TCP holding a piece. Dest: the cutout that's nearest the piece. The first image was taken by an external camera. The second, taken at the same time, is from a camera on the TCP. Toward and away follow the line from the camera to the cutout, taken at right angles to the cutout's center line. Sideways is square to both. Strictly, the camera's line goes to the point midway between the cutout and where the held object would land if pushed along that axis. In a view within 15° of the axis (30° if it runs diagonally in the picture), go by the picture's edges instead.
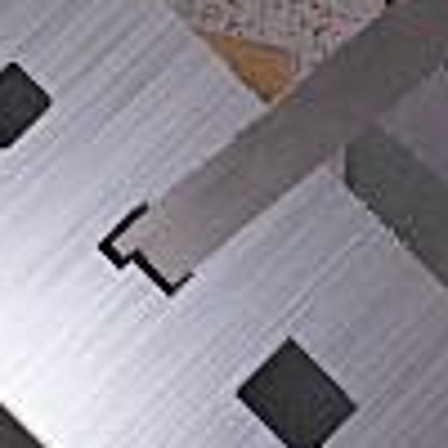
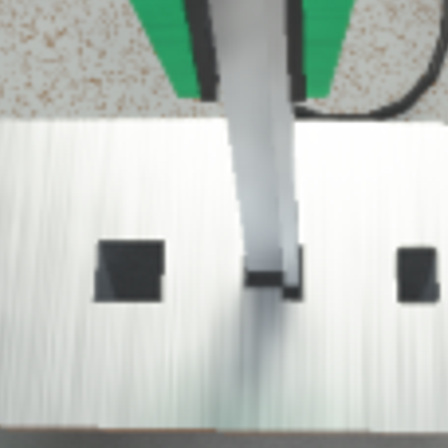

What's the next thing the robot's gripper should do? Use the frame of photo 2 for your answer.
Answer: Tilt the piece's back end 2.4 degrees right, pivoting on its tip. Move the piece 1.0 mm closer to the camera. Then guide it straight in.
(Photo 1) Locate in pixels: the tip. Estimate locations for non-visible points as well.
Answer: [156, 249]
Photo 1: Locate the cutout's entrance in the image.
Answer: [152, 253]
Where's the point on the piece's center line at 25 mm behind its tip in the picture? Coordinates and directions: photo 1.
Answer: [267, 157]
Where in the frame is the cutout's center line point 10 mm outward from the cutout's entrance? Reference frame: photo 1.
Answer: [192, 214]
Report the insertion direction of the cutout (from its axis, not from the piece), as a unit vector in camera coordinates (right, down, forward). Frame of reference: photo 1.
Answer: [-0.31, 0.32, 0.90]
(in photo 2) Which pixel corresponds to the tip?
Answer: [273, 260]
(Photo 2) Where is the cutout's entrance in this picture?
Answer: [273, 272]
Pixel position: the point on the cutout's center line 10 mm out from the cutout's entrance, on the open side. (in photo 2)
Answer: [273, 246]
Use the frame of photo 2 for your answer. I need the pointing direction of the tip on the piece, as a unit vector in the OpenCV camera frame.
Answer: [0.00, 0.33, 0.94]
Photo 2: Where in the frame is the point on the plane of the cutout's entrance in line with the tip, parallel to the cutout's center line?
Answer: [273, 266]
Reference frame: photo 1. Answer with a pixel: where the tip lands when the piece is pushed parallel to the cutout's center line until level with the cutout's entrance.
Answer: [147, 258]
